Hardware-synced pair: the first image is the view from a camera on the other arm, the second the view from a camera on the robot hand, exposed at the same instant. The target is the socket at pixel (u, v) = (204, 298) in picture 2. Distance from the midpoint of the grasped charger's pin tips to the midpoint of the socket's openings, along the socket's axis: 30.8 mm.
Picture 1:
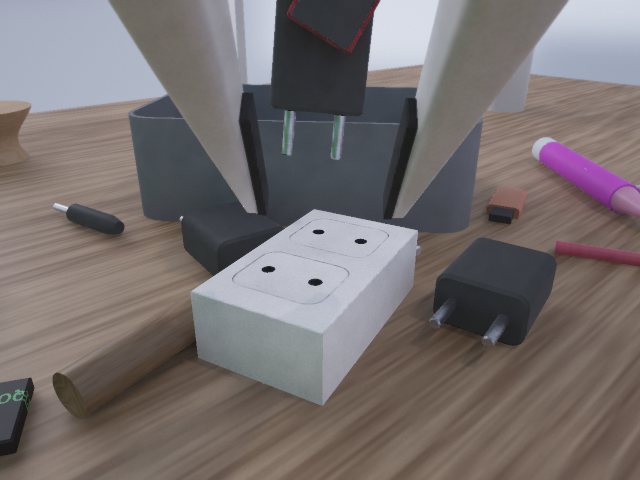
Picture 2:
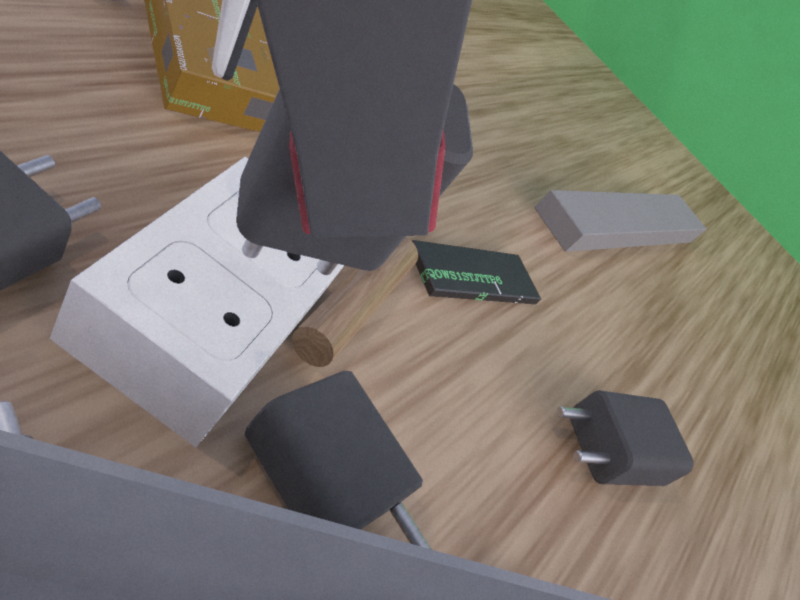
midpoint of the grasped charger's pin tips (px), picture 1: (311, 157)
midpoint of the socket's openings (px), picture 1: (339, 236)
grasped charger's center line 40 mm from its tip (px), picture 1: (321, 48)
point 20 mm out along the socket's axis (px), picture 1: (340, 189)
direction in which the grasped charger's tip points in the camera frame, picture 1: [-0.09, 0.96, 0.27]
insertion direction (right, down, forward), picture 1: [0.00, 0.91, 0.42]
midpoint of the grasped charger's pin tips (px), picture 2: (287, 260)
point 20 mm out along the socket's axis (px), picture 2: (230, 252)
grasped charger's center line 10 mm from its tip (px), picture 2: (301, 238)
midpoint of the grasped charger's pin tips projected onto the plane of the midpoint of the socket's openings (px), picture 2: (240, 329)
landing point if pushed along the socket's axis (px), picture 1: (311, 229)
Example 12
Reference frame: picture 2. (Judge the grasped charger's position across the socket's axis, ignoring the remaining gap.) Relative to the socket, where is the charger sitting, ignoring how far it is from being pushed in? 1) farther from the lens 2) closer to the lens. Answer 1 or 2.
2
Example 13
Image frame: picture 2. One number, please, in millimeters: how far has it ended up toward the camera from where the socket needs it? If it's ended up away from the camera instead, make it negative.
+3.1 mm
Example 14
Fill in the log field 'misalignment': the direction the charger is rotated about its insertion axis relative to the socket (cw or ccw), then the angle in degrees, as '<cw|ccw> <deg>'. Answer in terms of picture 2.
ccw 31
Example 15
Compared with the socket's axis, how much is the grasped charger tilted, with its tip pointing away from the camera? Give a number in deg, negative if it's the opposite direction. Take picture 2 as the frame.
11
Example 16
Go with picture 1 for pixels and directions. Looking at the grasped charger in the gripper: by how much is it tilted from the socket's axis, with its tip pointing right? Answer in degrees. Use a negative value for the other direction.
-5
